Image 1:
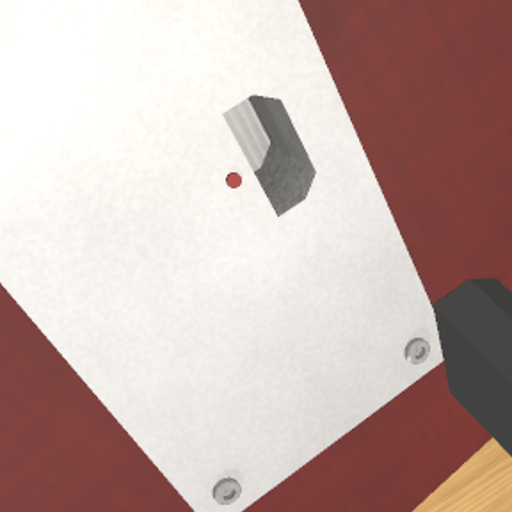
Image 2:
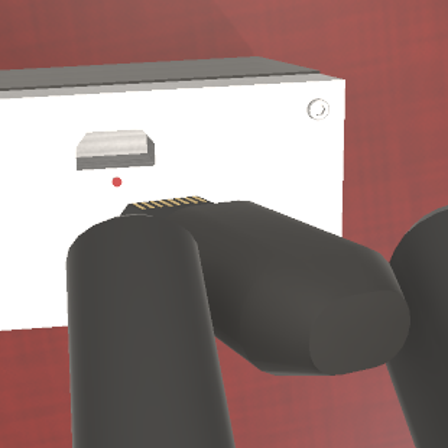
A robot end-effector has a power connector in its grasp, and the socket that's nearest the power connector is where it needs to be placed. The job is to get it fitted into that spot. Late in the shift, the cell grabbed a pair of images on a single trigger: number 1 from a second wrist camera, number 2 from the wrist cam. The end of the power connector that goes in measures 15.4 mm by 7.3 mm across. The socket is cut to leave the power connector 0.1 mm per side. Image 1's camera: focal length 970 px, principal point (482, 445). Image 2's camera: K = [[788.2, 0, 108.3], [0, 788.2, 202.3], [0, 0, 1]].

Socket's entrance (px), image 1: (275, 152)
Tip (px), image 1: (469, 329)
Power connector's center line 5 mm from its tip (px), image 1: (501, 361)
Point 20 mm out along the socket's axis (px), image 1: (350, 202)
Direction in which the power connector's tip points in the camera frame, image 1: [-0.63, -0.66, 0.40]
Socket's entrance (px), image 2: (115, 149)
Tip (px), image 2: (162, 224)
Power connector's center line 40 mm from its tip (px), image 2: (342, 322)
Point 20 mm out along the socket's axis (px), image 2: (123, 169)
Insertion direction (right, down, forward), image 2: [-0.07, -0.24, 0.97]
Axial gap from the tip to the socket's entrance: 46 mm
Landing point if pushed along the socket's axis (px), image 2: (131, 162)
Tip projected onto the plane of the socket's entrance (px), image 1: (268, 184)

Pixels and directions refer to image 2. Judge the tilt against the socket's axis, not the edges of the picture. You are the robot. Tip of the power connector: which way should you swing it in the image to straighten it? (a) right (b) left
a

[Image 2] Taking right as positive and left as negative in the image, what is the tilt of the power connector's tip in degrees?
-18°

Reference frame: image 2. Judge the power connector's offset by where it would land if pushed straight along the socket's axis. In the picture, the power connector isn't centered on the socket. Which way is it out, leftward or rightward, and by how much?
Rightward, 3 mm

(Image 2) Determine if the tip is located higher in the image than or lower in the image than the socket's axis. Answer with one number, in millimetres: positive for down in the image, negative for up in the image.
+3

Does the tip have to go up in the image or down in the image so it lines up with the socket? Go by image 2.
Up
